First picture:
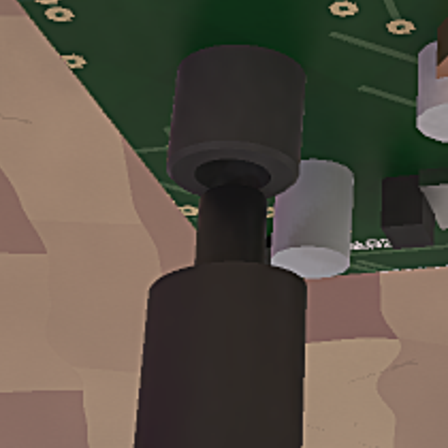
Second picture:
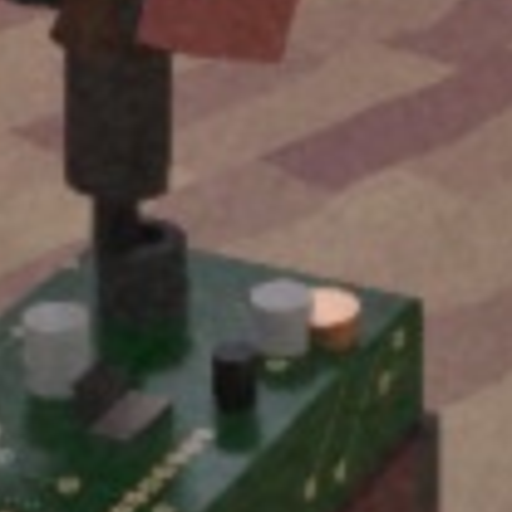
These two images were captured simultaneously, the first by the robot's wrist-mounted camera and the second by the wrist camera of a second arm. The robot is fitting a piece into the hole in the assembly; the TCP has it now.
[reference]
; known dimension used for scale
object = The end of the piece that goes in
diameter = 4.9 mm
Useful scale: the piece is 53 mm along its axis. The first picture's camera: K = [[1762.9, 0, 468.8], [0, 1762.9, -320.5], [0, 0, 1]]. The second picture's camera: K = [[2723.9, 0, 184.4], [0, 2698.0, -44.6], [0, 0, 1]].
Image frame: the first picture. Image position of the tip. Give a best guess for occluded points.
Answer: (233, 199)
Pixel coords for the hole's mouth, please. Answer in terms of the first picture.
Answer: (232, 176)
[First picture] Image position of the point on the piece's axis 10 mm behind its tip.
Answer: (225, 335)
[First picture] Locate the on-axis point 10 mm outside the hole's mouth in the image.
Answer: (219, 315)
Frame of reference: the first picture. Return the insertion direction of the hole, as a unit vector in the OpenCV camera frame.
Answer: [0.00, -0.76, 0.65]
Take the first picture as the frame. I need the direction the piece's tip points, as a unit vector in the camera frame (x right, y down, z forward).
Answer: [-0.03, -0.73, 0.69]
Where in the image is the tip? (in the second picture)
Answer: (115, 244)
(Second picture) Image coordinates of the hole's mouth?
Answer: (139, 235)
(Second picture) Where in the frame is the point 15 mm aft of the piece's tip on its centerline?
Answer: (117, 107)
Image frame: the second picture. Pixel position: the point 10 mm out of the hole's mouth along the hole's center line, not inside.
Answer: (135, 146)
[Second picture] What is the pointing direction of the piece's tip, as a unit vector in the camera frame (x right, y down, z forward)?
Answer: [-0.02, 0.94, 0.33]
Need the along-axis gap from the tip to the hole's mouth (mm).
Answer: 0.3
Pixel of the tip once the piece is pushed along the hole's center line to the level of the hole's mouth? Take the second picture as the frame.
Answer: (115, 246)
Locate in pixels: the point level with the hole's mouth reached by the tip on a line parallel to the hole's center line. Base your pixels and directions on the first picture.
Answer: (234, 196)
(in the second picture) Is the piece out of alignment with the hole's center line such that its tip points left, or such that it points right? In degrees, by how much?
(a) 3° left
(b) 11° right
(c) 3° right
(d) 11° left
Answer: a
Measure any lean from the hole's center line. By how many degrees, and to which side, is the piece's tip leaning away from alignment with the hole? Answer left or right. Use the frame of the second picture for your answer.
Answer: 3 degrees, left
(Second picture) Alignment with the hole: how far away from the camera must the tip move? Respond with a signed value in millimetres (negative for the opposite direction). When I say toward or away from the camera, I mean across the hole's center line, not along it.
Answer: +2.3
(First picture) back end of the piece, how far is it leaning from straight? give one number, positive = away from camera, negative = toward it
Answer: -3°
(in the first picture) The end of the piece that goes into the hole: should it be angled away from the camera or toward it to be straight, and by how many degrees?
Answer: Toward the camera, 3°
